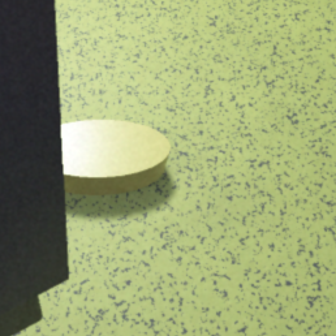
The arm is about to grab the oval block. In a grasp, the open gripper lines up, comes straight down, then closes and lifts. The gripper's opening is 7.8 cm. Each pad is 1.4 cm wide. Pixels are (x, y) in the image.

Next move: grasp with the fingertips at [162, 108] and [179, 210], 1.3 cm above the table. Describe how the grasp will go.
It slips out as the fingers close.
